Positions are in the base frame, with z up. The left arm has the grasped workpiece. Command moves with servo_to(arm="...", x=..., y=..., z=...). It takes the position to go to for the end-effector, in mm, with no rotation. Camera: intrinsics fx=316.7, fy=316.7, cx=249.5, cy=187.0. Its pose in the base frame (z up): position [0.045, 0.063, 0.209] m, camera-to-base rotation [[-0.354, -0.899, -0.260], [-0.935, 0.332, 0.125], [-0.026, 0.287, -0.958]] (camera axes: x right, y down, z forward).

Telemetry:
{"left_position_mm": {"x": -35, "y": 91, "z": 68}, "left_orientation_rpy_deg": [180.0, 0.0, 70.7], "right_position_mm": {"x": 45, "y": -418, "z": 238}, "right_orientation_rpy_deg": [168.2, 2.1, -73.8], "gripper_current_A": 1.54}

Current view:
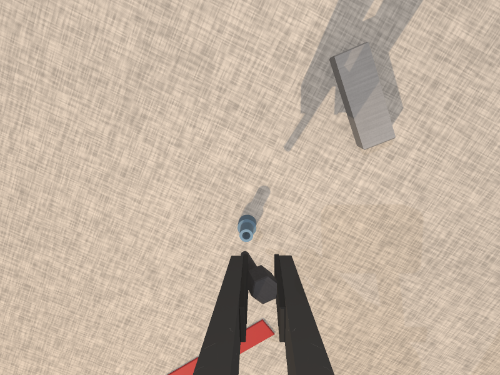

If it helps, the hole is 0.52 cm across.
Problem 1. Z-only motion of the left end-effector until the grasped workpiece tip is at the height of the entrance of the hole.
servo_to(arm="left", x=-35, y=91, z=42)
